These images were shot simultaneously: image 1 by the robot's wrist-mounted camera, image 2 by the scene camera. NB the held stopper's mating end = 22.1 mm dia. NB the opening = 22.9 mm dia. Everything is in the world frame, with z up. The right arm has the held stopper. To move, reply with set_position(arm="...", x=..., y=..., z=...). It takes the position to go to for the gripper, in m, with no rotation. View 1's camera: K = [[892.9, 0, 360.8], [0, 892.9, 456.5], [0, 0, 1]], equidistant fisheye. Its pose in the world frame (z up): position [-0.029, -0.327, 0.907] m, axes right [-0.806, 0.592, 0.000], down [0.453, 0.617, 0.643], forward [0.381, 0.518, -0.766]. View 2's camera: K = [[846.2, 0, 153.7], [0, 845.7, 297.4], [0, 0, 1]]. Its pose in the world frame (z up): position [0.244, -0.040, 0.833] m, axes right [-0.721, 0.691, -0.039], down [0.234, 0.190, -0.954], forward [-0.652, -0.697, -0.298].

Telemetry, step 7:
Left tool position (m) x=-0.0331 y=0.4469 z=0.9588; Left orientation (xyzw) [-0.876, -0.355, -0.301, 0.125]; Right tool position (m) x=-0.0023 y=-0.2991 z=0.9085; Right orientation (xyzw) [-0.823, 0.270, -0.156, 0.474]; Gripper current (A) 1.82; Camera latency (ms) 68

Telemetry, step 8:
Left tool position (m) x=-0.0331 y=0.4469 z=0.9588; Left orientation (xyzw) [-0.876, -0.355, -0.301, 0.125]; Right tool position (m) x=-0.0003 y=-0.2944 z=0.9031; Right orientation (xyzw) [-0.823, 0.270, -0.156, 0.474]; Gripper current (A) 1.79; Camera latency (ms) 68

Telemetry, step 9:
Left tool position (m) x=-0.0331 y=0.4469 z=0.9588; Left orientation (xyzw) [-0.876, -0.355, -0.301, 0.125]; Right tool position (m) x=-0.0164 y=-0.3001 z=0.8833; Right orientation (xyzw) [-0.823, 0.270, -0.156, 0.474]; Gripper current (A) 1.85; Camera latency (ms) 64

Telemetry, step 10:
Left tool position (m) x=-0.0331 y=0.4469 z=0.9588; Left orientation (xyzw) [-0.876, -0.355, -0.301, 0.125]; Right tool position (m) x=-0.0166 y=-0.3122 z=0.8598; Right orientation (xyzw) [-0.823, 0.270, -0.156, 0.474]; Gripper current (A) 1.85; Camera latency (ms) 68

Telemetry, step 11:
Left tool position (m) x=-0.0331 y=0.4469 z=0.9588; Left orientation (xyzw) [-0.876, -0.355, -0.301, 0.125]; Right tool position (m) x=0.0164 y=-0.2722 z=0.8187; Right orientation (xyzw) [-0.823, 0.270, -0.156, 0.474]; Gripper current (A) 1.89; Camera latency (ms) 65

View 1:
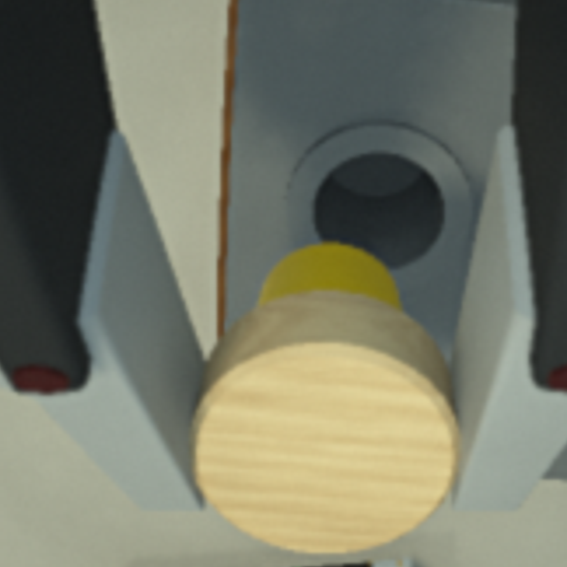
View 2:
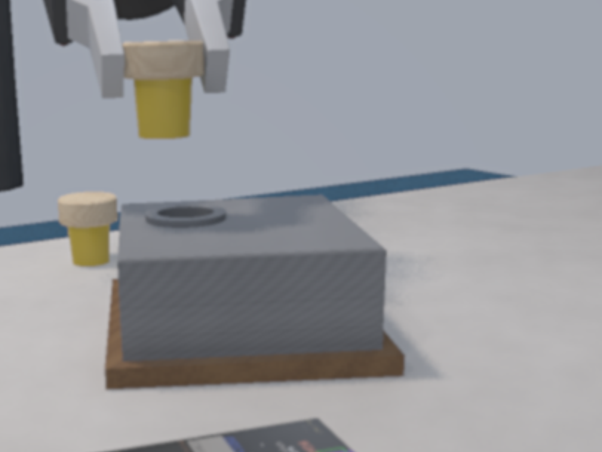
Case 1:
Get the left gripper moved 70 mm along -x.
set_position(arm="left", x=-0.1031, y=0.4469, z=0.9588)
